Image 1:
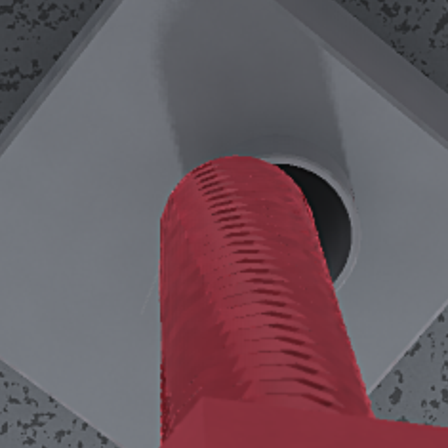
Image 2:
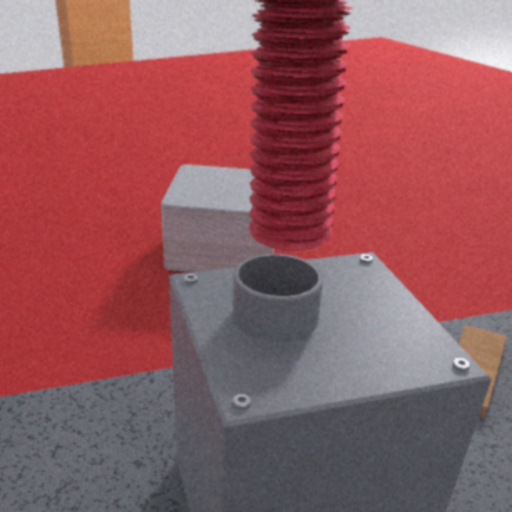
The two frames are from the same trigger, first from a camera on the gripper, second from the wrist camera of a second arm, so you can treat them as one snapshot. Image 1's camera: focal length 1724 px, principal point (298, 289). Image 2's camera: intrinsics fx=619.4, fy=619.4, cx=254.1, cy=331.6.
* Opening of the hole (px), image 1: (277, 236)
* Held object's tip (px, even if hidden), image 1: (236, 226)
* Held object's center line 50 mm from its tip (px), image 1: (256, 362)
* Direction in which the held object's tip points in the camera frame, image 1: [-0.07, -0.31, 0.95]
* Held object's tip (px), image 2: (290, 233)
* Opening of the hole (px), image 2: (278, 274)
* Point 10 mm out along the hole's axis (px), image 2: (281, 240)
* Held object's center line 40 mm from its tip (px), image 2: (300, 48)
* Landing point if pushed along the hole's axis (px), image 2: (285, 290)
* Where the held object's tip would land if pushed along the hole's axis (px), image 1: (237, 198)
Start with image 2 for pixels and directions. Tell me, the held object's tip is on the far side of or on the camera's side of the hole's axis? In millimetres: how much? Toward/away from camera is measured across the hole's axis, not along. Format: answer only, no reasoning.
Camera's side, 7.5 mm
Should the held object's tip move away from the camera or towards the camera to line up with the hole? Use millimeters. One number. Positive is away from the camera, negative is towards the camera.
7.5
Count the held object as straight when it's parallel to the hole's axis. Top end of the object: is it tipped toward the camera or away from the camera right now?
away
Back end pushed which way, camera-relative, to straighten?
Toward the camera.
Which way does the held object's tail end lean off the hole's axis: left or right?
Left
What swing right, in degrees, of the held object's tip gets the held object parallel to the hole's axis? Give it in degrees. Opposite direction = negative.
-1.6
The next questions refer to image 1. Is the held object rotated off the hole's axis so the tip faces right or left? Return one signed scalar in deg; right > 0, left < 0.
-2.7
